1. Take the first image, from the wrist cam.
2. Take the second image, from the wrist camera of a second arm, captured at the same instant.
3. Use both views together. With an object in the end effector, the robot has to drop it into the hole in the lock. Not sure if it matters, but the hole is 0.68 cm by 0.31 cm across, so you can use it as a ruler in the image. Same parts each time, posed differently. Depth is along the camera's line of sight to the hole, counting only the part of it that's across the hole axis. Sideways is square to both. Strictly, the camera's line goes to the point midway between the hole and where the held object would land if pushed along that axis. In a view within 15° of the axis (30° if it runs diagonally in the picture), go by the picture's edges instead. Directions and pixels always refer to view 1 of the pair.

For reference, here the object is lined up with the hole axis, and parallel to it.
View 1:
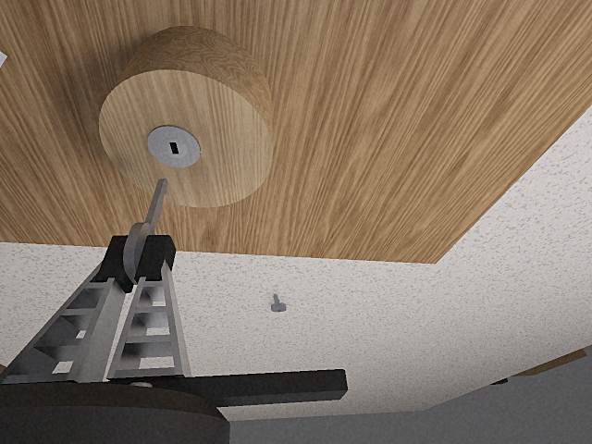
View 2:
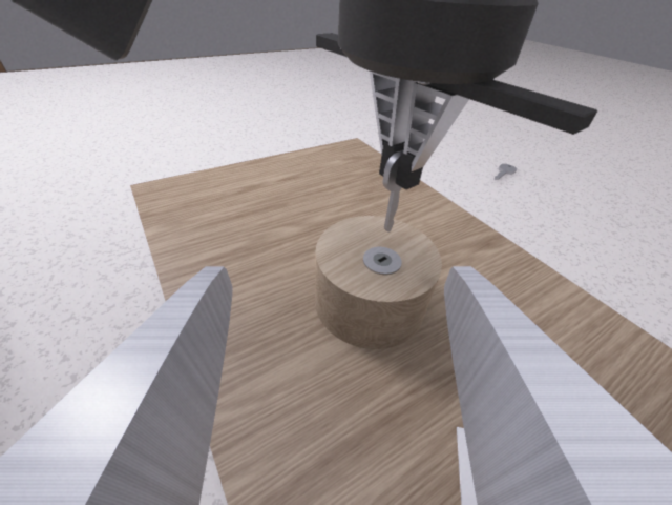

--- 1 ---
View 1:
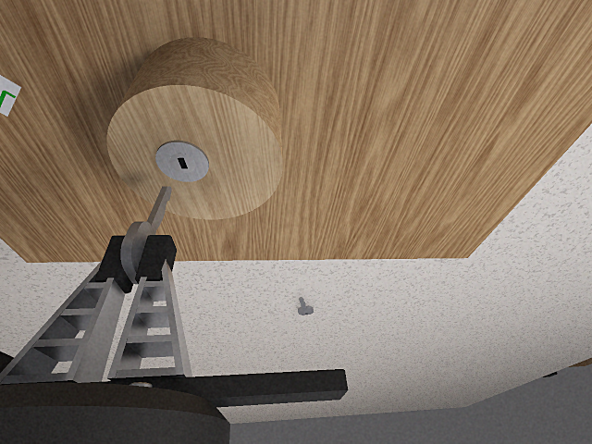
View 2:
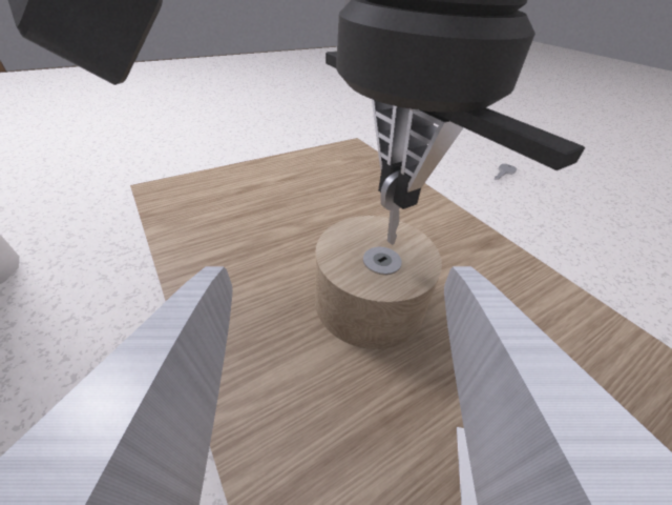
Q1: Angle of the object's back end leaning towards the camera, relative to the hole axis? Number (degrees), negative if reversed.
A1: 6
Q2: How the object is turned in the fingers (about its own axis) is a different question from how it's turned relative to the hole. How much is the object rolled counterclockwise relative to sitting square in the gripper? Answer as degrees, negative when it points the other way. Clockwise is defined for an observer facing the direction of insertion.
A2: 3
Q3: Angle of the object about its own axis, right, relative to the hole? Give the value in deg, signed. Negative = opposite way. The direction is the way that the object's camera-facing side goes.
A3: 3
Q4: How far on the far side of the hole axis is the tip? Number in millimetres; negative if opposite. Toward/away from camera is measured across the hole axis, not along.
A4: 2.6
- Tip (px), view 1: [168, 187]
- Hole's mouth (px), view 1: [182, 163]
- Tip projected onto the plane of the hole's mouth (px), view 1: [175, 165]
